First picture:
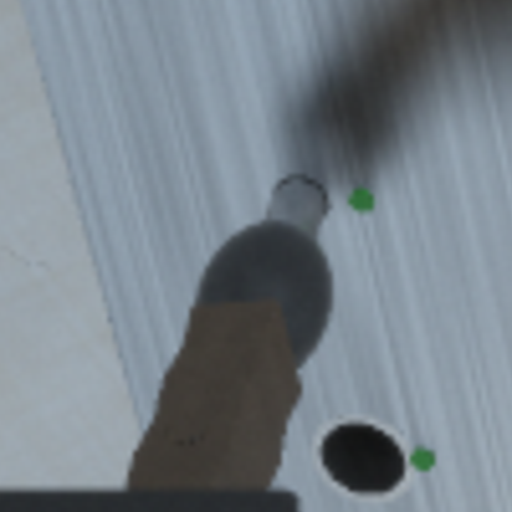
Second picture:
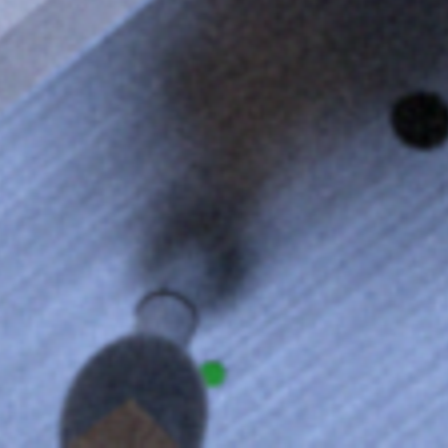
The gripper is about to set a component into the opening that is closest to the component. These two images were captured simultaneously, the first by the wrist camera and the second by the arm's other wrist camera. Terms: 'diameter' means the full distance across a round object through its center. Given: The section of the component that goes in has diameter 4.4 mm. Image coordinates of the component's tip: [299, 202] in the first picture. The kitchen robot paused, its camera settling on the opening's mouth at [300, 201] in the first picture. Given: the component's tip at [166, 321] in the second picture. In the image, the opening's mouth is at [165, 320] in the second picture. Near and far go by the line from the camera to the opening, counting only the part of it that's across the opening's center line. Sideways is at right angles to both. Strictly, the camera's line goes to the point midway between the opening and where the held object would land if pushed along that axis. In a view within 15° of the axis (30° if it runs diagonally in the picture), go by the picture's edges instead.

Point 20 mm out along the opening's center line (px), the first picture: [215, 377]
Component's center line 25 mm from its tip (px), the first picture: [215, 439]
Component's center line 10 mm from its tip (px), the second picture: [138, 406]
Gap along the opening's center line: 0 mm
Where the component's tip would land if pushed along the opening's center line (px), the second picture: [166, 319]
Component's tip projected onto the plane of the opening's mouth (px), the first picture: [300, 200]
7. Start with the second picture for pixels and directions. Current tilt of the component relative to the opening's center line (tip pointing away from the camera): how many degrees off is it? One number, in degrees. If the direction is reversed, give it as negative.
-4
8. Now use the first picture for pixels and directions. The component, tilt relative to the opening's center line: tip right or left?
Left
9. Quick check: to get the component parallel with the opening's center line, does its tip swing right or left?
Right
